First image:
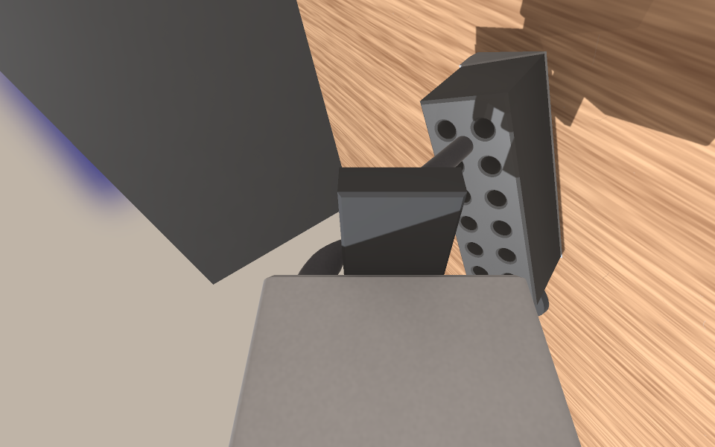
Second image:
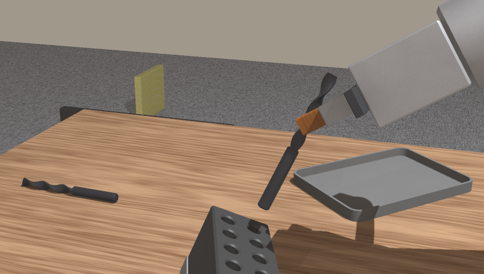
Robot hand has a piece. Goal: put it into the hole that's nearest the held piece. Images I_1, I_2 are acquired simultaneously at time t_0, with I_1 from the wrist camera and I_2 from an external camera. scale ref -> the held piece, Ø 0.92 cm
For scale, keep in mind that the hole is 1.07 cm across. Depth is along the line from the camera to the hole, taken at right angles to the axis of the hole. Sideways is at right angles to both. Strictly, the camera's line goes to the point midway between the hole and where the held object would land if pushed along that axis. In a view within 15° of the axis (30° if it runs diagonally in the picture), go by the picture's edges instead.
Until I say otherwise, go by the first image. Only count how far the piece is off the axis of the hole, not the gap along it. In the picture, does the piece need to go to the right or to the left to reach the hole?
It needs to go to the right.

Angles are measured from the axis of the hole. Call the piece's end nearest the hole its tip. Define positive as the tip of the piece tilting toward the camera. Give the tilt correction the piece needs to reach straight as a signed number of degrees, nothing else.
8.8

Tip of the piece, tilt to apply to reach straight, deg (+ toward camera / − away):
8.8°
